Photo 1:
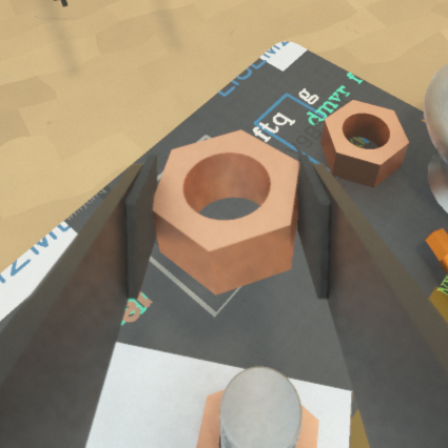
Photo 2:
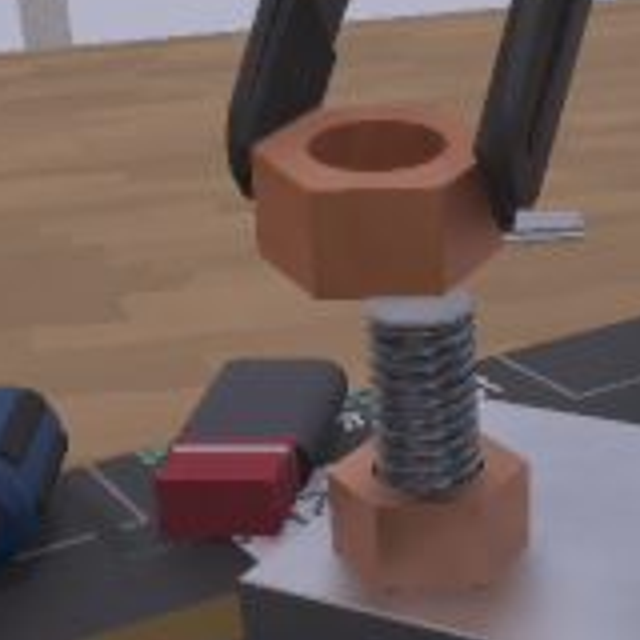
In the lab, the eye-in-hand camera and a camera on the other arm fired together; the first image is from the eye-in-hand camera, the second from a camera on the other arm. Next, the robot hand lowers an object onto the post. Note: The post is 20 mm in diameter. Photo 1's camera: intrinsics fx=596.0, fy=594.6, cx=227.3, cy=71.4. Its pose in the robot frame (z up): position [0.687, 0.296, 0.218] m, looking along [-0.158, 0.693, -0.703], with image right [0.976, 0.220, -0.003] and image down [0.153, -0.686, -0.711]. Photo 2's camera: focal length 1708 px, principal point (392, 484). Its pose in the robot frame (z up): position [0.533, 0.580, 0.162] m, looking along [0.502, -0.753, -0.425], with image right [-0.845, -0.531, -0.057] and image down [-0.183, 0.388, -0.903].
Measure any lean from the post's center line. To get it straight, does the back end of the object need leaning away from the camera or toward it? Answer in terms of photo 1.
Toward the camera

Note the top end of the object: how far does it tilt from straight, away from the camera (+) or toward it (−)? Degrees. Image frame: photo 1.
6°

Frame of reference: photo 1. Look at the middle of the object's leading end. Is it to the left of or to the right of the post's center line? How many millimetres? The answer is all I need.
Left, 9.1 mm

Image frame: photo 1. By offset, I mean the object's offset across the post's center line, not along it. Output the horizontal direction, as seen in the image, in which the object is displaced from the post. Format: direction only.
left

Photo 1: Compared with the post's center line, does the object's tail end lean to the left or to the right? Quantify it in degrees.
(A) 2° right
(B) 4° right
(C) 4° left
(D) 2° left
C

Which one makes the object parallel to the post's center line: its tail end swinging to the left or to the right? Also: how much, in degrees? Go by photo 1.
Right, 4°

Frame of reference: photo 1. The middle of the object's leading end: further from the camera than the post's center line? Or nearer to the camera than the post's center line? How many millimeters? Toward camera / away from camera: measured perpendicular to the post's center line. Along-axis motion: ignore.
Further, 34.5 mm

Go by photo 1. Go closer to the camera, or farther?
Closer.
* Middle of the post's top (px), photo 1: (261, 408)
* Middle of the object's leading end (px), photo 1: (231, 229)
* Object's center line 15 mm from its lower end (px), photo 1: (227, 190)
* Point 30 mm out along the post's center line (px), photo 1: (266, 361)
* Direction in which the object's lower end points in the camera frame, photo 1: [0.07, 0.78, 0.62]
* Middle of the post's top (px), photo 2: (418, 303)
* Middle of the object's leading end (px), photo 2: (380, 252)
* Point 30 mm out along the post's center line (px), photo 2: (409, 132)
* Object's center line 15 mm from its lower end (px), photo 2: (377, 158)
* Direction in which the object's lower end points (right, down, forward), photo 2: [0.03, 0.84, 0.54]
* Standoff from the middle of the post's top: 20.7 mm
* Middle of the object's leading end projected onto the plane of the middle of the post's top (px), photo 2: (388, 379)
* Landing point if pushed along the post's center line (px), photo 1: (231, 268)
